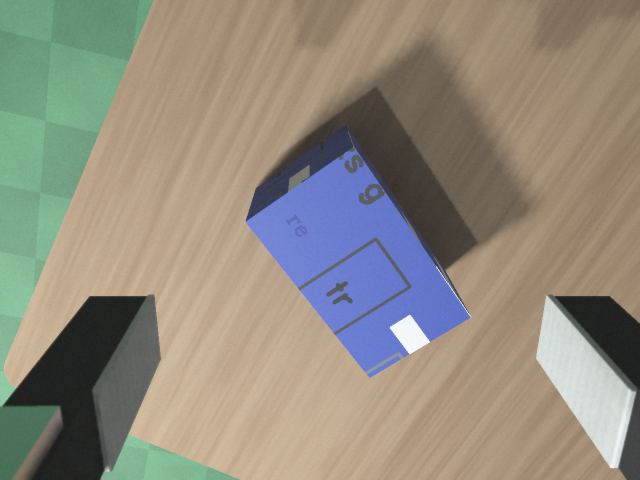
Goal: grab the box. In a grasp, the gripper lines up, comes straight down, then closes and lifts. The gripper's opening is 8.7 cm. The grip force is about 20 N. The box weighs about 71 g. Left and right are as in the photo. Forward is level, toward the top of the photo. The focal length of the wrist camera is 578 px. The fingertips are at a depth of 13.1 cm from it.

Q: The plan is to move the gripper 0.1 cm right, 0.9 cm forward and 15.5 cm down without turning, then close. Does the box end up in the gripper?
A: No

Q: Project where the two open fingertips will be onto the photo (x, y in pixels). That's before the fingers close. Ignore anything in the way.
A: (237, 146) and (421, 147)

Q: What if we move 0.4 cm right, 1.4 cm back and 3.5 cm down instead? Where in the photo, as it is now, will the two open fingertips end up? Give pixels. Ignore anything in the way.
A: (204, 308) and (502, 308)

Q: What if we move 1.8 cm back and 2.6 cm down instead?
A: (186, 339) and (497, 339)

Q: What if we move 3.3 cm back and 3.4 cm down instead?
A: (196, 366) and (483, 366)

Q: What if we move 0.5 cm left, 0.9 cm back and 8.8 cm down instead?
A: (203, 230) and (435, 231)
